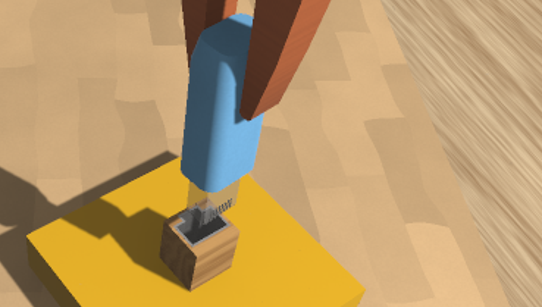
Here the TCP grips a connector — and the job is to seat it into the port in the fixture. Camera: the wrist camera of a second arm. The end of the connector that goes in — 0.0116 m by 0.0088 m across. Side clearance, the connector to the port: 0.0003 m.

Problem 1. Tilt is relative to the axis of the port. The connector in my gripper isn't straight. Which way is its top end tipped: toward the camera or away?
Away from the camera.
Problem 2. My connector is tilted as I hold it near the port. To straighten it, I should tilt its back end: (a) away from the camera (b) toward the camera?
b
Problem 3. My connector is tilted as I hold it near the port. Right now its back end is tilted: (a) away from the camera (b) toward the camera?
a
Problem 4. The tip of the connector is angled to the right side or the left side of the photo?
It is angled to the right side.
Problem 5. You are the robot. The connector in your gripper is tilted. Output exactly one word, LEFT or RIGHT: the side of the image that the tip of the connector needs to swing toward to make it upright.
LEFT
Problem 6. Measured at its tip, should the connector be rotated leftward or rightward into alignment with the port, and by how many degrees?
Leftward, 2°
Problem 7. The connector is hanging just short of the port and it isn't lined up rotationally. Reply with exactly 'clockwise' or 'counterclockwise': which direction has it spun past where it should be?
counterclockwise
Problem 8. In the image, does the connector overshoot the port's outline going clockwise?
No.
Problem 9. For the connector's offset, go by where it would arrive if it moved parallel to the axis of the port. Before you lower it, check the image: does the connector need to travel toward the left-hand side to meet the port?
Yes
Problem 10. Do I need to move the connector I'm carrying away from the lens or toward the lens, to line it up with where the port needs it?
I need to move it away from the lens.
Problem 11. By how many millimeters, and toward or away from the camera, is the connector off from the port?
2.2 mm toward the camera.
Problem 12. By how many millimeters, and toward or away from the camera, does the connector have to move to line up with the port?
2.2 mm away from the camera.
